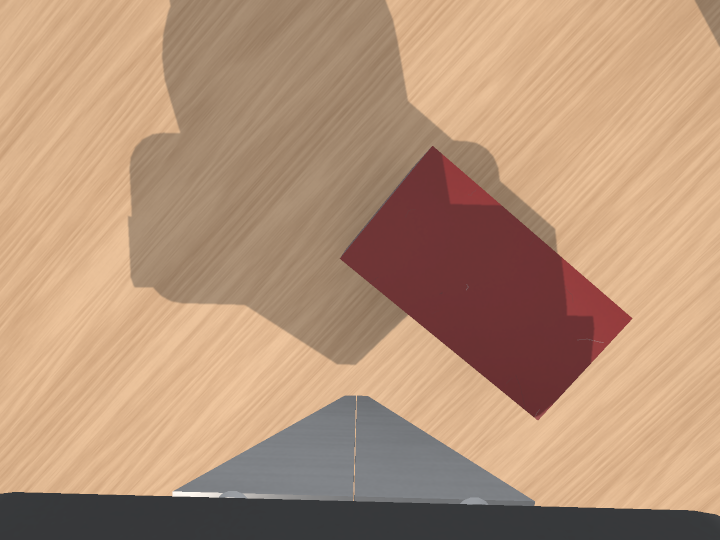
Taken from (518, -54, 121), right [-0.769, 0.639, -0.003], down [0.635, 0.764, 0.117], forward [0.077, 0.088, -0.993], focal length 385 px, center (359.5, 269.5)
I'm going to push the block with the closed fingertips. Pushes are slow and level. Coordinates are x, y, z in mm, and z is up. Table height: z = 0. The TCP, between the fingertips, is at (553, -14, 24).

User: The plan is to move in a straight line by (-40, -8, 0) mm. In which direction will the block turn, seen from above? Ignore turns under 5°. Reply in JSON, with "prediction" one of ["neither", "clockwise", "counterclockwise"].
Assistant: {"prediction": "neither"}
